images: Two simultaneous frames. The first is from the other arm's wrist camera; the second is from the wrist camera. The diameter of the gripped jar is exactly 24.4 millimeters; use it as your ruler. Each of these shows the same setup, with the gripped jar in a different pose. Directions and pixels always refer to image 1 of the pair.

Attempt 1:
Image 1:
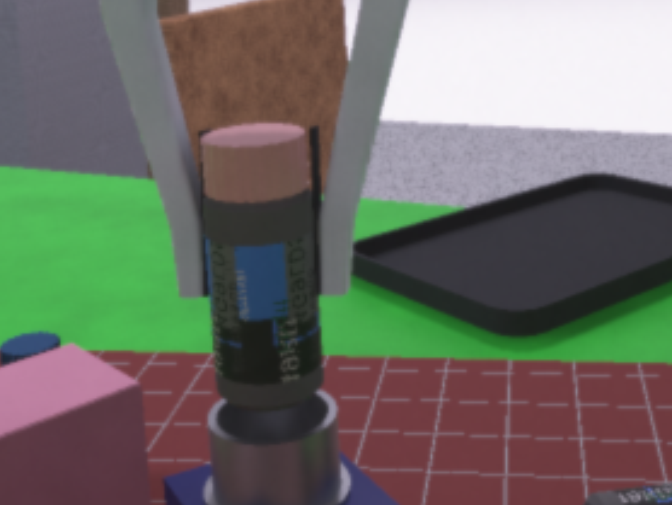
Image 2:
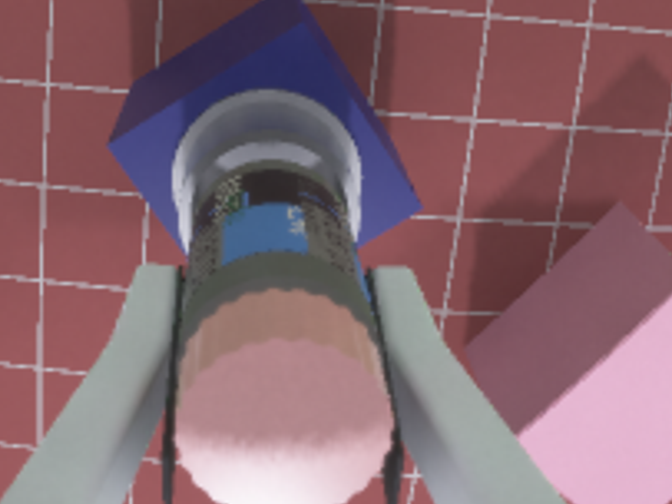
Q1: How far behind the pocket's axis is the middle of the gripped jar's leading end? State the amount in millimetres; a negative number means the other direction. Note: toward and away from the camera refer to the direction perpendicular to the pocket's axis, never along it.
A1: 0.0

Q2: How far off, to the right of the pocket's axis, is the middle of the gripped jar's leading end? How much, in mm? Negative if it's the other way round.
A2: 0.0

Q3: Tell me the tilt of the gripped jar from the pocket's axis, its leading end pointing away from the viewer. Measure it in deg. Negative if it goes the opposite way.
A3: 0

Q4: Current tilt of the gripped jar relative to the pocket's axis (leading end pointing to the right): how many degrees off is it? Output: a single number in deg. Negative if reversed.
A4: 0

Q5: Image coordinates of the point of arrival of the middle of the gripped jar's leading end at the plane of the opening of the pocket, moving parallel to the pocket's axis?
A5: (272, 412)

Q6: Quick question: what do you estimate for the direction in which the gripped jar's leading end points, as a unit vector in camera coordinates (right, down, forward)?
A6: [0.06, 0.99, 0.09]

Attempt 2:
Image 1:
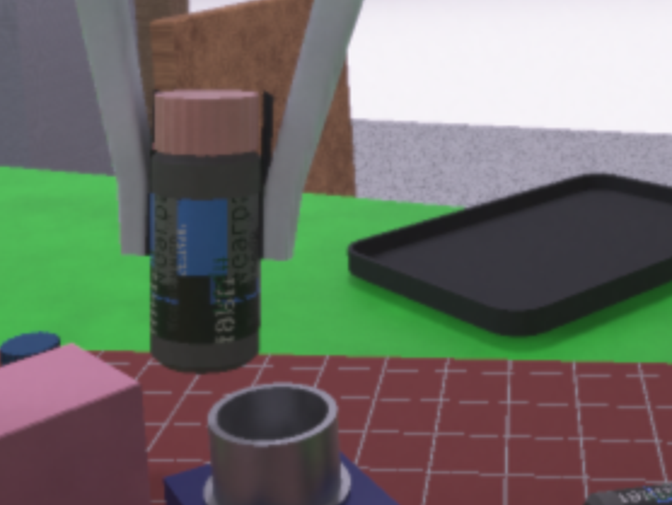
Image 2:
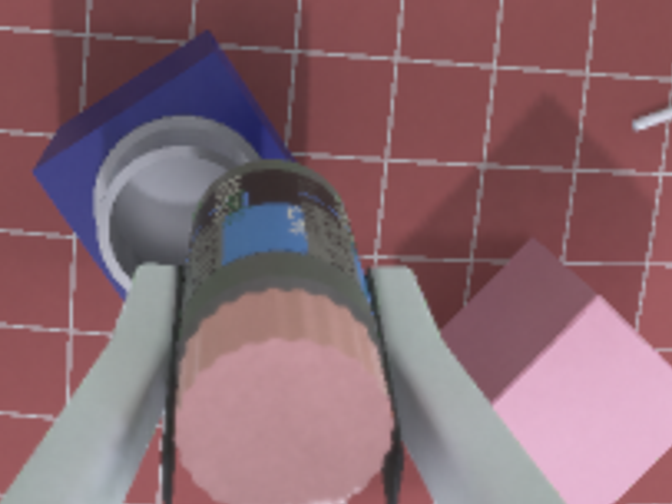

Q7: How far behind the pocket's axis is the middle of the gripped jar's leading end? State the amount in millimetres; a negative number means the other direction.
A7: -1.3

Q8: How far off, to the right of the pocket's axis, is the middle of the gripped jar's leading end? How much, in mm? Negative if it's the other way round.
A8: -14.0

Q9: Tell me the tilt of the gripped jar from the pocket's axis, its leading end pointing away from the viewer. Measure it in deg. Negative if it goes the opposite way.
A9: -5

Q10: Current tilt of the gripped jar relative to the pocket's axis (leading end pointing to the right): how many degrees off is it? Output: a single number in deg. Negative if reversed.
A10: -4

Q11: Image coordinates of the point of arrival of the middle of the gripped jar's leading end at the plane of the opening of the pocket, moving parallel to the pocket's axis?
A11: (210, 421)

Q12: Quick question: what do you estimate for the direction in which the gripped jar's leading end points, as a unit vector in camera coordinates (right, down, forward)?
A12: [0.00, 1.00, -0.01]

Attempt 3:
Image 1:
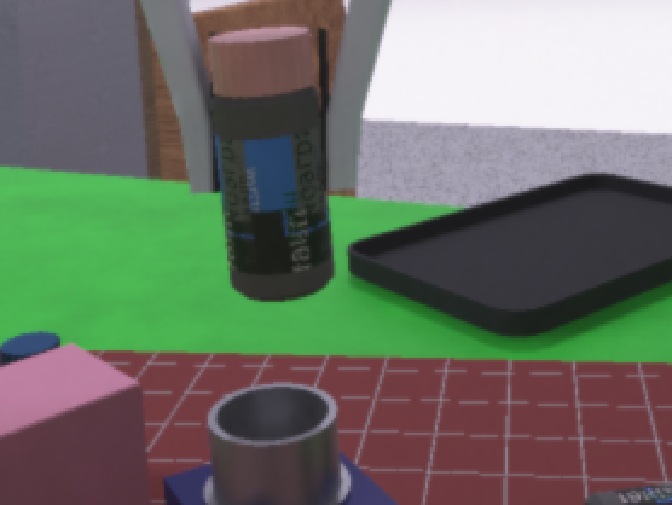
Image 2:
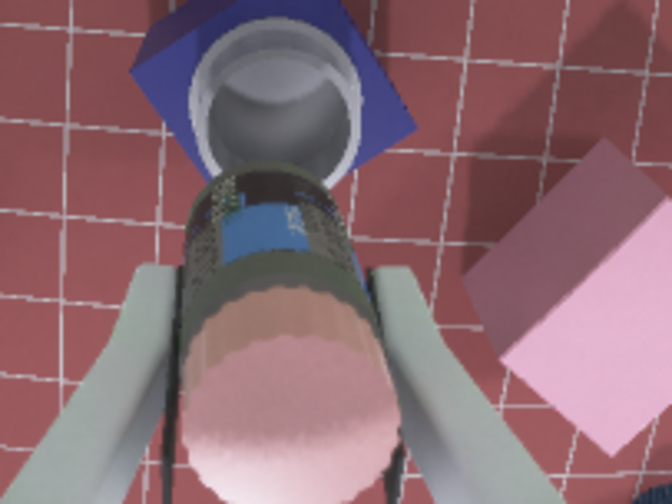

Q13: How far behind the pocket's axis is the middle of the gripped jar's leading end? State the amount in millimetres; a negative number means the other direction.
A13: 8.0

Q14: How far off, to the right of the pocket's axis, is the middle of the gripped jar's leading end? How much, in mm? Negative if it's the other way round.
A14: 4.6

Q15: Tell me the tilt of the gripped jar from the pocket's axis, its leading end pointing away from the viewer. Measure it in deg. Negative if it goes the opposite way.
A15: 0

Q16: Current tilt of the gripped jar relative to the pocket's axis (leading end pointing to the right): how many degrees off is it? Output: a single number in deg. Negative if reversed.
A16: 2

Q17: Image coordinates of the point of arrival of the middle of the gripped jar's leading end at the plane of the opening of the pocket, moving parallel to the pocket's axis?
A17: (291, 394)

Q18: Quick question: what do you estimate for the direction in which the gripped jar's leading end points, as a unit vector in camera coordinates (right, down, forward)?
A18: [0.09, 0.99, 0.10]
